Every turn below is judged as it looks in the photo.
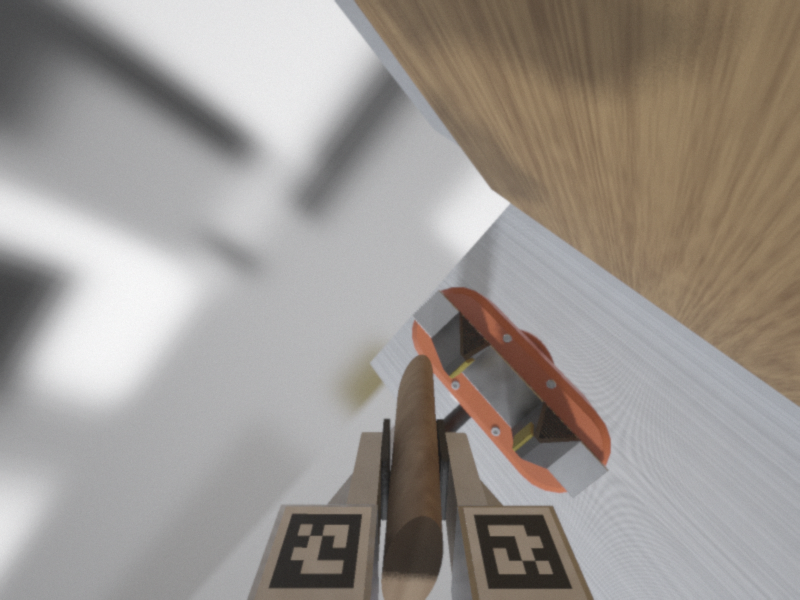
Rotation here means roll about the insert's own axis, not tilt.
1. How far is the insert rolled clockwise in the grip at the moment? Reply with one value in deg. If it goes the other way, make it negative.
9
